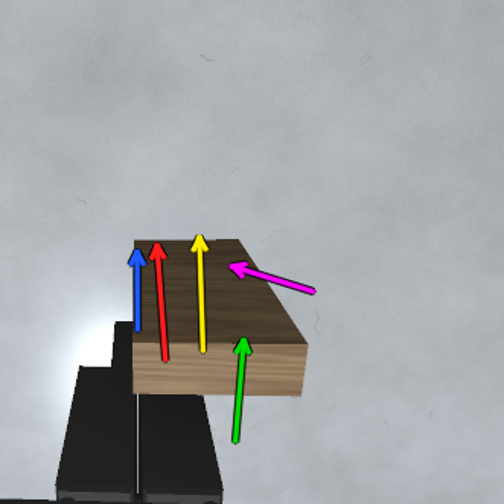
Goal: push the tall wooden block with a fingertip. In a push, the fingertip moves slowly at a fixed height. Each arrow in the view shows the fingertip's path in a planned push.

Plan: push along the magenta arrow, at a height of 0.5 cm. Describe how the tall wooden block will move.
It slides along with almost no turn.
